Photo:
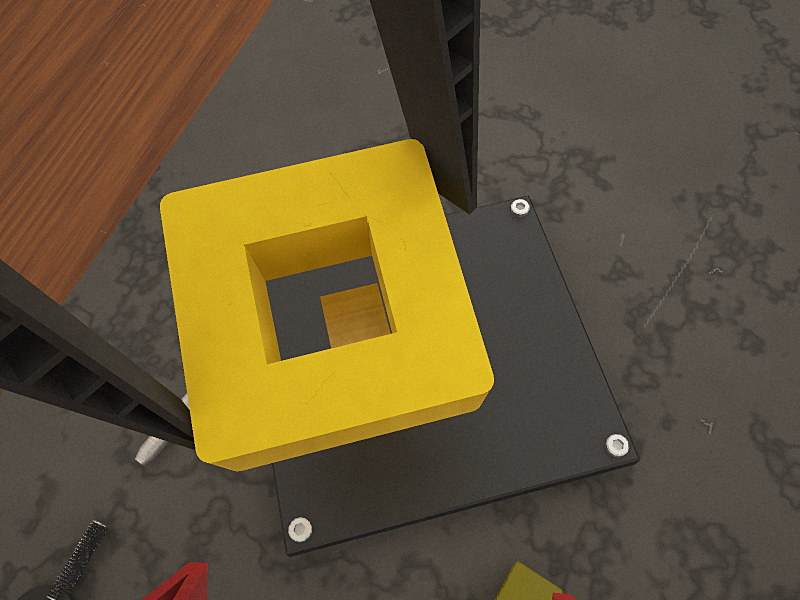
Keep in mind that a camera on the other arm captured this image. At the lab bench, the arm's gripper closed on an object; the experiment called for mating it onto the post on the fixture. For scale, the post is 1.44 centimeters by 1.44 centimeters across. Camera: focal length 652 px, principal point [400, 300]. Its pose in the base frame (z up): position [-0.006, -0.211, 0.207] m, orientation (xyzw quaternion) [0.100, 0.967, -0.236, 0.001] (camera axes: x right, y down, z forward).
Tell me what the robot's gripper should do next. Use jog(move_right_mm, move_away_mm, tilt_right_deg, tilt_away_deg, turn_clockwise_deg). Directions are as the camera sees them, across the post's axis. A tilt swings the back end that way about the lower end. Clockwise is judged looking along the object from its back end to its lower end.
jog(5.7, 1.3, 0, 9, 0)

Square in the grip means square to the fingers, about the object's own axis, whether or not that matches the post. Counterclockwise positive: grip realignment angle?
+30°

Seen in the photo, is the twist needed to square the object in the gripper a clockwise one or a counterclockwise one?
It's a counterclockwise twist.

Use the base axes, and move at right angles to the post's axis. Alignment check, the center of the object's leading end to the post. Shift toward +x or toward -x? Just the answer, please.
-x

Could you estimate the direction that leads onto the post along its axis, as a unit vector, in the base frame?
[0.00, 0.00, -1.00]

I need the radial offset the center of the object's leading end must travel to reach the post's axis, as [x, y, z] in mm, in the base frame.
[-5.6, -1.9, 0.0]

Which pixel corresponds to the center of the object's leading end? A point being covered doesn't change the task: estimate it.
[330, 318]

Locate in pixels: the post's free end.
[354, 315]

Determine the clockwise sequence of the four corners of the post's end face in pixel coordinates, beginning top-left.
[320, 296], [377, 283], [390, 334], [331, 349]

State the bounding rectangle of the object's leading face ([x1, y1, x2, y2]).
[189, 184, 485, 474]

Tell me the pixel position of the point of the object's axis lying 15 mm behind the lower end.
[322, 297]

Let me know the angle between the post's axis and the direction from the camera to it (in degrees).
27

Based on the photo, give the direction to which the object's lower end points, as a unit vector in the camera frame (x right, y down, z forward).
[0.01, 0.32, 0.95]

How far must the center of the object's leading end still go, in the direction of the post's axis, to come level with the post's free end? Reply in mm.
4.4 mm

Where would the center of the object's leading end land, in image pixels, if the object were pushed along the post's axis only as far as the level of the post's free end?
[333, 326]
